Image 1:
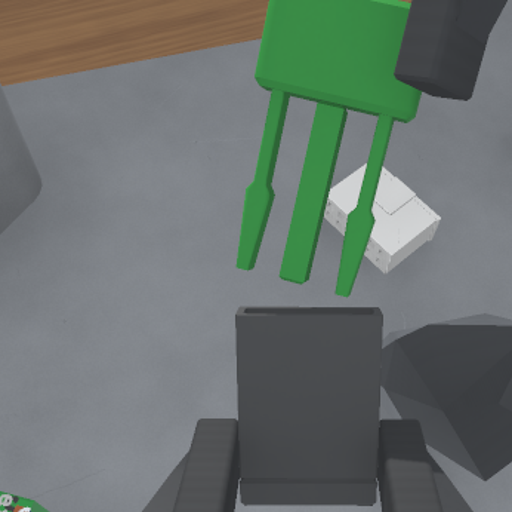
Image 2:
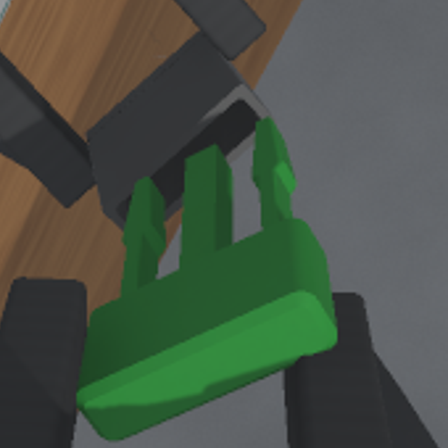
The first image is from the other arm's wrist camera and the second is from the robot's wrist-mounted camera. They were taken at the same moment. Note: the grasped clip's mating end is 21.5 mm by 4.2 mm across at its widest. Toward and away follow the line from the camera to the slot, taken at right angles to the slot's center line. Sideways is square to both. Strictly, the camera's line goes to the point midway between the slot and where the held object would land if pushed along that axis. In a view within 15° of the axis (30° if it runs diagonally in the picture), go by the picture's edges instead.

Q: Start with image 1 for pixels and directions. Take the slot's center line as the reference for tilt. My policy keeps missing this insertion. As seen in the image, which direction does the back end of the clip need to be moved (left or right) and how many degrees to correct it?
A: Left, 12.9 degrees
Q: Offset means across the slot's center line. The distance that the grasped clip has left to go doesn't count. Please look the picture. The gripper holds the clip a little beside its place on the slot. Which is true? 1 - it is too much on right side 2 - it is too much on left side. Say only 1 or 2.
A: 2
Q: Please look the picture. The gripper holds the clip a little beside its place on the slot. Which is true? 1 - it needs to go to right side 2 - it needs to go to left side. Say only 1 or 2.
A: 1
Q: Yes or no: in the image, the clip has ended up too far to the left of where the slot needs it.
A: Yes
